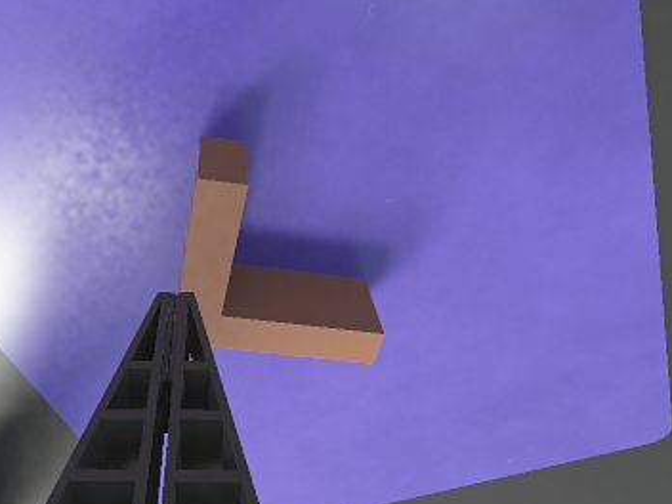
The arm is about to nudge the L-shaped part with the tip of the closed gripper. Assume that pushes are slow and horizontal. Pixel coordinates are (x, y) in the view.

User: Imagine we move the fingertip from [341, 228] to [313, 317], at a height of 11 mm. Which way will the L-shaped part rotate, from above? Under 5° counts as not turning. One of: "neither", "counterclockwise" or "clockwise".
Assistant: clockwise

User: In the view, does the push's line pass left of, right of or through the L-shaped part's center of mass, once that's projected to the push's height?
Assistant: Right of it

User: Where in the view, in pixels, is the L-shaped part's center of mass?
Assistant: [248, 275]
